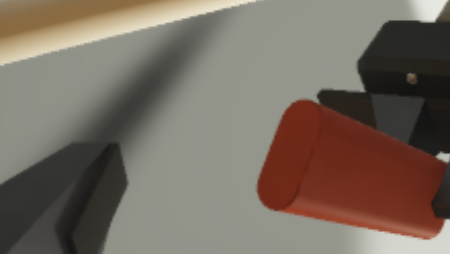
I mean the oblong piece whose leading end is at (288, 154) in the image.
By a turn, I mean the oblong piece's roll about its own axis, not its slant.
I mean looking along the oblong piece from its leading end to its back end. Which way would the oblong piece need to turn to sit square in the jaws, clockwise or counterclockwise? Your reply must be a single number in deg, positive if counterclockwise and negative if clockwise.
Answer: 12
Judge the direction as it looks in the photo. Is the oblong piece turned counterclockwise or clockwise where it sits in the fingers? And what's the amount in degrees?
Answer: clockwise, 12 degrees
